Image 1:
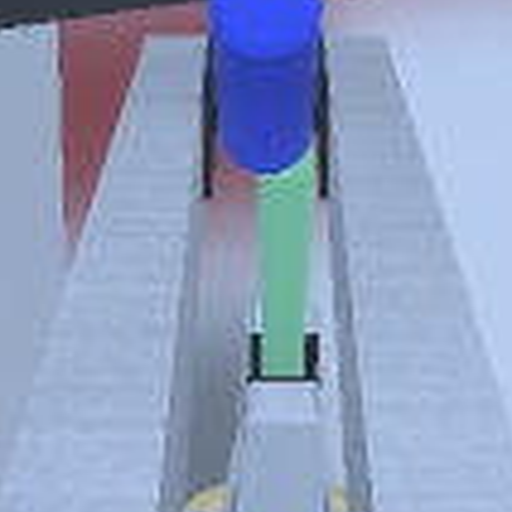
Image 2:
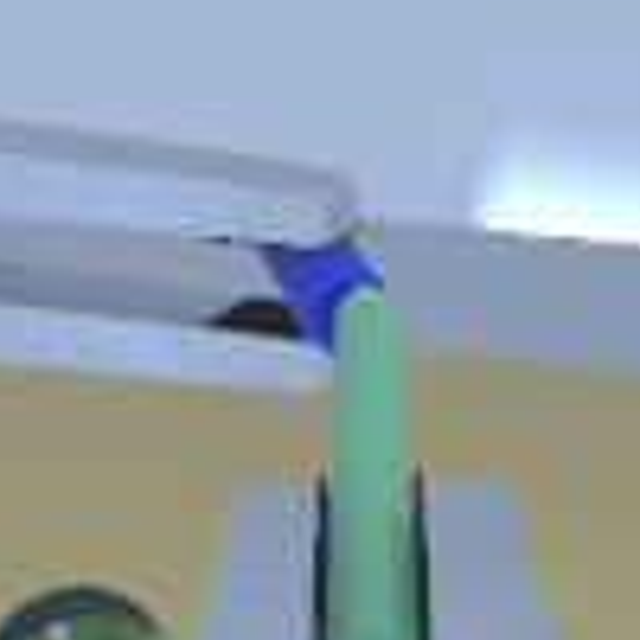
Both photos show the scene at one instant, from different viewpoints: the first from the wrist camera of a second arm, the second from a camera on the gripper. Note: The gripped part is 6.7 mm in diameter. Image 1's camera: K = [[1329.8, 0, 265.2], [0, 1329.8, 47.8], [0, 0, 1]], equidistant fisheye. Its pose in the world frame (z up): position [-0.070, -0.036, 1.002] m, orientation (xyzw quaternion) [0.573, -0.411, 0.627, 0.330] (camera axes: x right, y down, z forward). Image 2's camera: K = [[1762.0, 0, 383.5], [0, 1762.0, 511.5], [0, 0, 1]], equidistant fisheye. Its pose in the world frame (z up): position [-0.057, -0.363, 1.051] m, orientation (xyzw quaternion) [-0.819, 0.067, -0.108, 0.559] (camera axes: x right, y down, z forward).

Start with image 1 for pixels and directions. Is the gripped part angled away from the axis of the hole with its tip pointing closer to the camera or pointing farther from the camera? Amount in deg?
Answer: 12.3 degrees farther
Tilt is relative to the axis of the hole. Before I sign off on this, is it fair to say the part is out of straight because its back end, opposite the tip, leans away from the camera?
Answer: No
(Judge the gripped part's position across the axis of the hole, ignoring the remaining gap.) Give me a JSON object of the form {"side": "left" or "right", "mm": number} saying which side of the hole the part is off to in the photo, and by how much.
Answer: {"side": "right", "mm": 2.6}
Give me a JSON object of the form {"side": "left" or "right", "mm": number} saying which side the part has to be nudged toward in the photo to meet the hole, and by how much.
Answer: {"side": "left", "mm": 2.6}
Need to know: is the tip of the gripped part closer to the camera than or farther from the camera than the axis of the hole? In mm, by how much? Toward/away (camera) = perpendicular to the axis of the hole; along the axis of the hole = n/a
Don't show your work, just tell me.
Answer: 0.7 mm farther
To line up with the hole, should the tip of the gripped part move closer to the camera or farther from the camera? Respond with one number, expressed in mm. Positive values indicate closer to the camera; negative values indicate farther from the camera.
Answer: 0.7
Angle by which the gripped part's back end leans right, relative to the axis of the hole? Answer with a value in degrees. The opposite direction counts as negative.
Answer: 0.3
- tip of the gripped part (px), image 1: [287, 155]
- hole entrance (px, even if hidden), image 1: [265, 132]
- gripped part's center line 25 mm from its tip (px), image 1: [284, 260]
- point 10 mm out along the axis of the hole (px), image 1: [265, 164]
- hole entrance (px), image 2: [346, 312]
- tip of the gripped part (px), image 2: [368, 315]
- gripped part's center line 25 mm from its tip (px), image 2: [369, 400]
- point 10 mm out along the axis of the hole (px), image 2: [365, 342]
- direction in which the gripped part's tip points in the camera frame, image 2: [-0.01, -0.43, 0.90]
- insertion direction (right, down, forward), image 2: [-0.22, -0.42, 0.88]
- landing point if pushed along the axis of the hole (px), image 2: [351, 291]
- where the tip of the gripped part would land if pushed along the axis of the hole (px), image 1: [288, 126]
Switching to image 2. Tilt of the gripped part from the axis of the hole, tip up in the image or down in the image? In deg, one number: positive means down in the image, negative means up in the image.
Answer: -0.1
